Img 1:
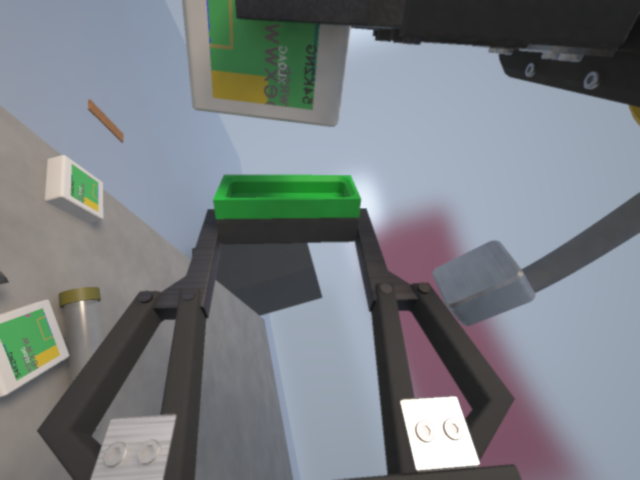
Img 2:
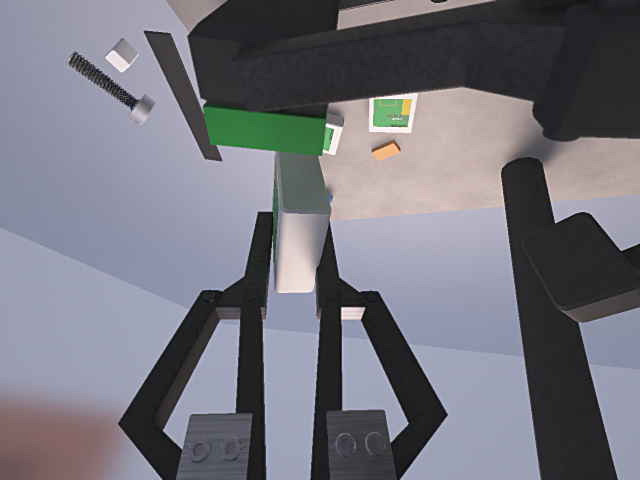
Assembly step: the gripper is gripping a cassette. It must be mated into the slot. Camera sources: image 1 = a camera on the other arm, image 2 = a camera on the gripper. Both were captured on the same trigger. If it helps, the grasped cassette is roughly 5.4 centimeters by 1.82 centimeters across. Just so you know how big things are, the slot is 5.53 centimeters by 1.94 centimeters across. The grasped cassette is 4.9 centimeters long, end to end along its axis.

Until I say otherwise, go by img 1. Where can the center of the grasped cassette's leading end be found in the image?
[268, 115]

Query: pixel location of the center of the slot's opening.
[288, 186]

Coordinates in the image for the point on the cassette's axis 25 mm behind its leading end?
[270, 38]

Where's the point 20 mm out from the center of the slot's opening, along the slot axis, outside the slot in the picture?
[287, 142]

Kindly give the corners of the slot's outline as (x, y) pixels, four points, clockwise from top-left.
[230, 177], [344, 177], [351, 195], [223, 195]

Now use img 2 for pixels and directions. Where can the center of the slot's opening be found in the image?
[286, 94]

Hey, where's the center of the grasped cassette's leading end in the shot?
[300, 168]

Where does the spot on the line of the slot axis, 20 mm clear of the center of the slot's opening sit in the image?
[286, 151]

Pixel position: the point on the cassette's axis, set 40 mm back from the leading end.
[291, 238]

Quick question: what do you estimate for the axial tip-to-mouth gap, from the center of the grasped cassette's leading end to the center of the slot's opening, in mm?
31 mm

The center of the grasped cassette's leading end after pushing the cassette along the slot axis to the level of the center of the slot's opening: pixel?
[303, 86]

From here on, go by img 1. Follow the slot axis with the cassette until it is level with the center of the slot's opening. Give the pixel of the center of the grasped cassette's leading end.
[272, 190]

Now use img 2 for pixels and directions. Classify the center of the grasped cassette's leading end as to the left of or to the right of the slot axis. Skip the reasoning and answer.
right

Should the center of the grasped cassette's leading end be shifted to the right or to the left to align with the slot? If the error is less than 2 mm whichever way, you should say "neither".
left

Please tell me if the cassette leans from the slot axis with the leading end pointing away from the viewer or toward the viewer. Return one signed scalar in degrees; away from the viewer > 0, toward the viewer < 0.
3.4

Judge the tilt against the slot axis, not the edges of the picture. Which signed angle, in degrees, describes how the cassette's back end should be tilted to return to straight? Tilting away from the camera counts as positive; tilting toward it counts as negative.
+3.4°

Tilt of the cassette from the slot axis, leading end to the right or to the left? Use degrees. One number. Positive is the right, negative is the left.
4.4

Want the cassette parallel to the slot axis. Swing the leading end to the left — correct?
yes

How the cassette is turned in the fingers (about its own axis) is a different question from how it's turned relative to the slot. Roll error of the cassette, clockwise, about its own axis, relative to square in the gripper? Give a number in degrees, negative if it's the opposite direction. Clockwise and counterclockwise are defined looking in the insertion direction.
4.9

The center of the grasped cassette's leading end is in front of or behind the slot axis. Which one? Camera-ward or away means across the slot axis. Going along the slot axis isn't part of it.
behind

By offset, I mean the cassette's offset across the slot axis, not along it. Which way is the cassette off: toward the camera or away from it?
Away from the camera, 7 mm.

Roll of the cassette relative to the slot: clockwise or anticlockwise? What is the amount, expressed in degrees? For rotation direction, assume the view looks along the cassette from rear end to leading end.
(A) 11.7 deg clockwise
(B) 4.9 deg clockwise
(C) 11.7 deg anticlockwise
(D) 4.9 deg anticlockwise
A
